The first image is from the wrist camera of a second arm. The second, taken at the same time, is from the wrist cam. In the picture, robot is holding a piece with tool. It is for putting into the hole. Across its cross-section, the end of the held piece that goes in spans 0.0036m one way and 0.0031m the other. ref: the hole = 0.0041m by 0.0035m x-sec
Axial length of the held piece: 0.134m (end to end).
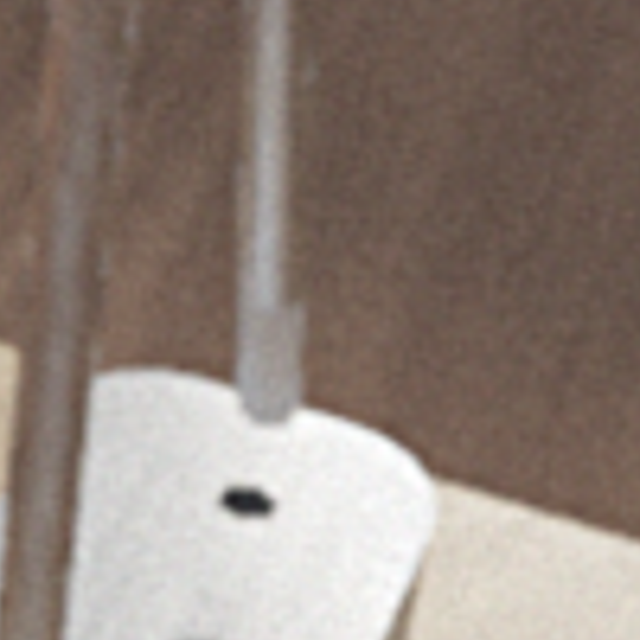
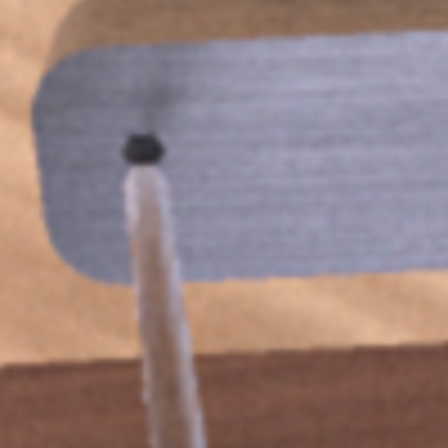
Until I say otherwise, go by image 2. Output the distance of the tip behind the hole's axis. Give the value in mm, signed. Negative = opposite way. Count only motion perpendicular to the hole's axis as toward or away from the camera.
-0.8

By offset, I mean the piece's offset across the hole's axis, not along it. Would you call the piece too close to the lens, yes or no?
Yes

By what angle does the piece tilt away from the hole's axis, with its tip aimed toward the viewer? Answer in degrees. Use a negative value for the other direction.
1
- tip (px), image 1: (268, 413)
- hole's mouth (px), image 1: (248, 502)
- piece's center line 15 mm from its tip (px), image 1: (273, 222)
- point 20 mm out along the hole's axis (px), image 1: (285, 237)
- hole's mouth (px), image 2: (143, 151)
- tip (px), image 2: (144, 181)
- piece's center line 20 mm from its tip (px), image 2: (160, 300)
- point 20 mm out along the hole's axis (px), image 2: (125, 252)
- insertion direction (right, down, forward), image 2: [-0.05, -0.45, 0.89]
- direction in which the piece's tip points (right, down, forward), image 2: [-0.17, -0.49, 0.85]
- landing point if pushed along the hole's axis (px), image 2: (150, 145)
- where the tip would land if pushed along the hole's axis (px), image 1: (254, 512)
